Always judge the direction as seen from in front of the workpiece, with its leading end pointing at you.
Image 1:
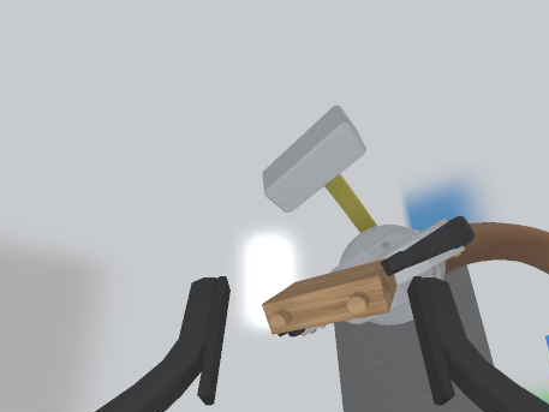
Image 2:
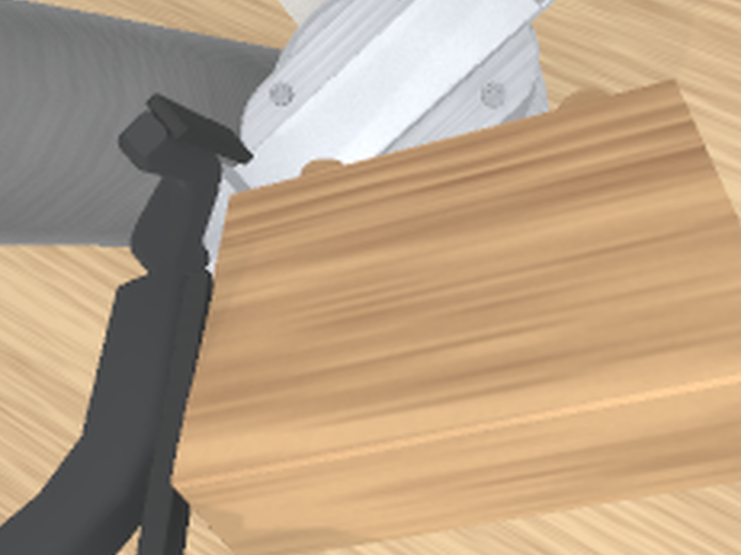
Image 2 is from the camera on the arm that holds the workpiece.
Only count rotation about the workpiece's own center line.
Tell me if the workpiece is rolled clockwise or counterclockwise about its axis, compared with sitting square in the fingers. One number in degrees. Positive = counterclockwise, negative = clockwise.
-17
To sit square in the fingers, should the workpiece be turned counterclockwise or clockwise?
counterclockwise
